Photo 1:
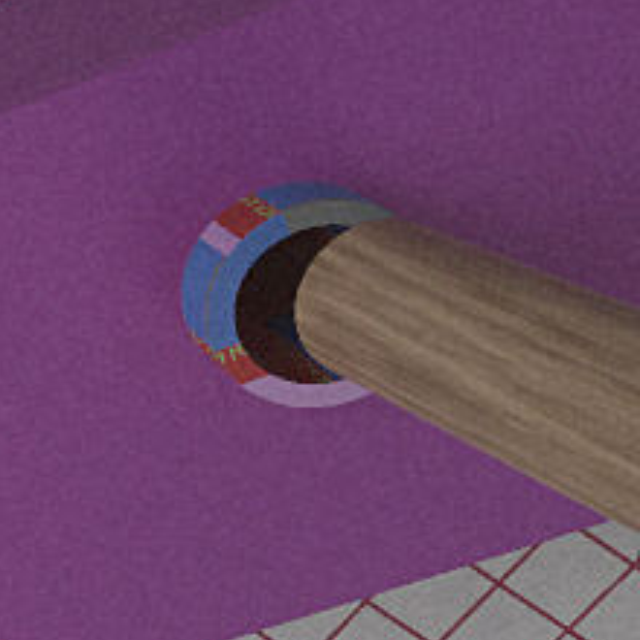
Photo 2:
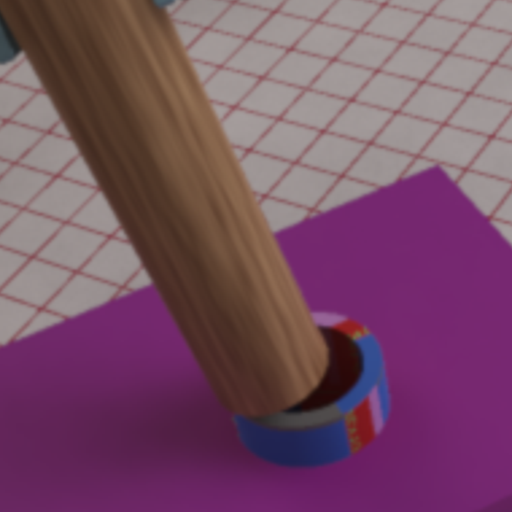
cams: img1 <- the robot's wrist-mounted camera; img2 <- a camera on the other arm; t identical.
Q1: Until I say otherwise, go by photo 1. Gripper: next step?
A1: Tilt the grasped pin's back end 10° left, pivoting on its tip. Move the grasped pin 4 mm left and 1 mm down in the image. Then slide it straight in.
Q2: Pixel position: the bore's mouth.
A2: [322, 305]
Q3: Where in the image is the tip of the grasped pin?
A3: [376, 298]
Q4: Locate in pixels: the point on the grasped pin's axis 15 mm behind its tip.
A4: [492, 351]
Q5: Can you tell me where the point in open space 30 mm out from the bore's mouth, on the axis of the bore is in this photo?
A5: [488, 423]
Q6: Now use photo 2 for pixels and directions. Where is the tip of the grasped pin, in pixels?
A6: [270, 370]
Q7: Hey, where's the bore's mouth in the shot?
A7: [303, 367]
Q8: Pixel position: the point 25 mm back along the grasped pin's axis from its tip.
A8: [188, 211]
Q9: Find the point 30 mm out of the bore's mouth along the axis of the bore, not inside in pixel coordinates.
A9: [258, 164]
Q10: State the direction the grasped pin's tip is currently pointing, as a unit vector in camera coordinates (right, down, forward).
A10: [0.28, 0.65, 0.71]
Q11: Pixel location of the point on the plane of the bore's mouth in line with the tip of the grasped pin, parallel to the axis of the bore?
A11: [272, 378]
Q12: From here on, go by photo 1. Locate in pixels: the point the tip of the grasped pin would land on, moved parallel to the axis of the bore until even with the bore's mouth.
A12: [369, 293]
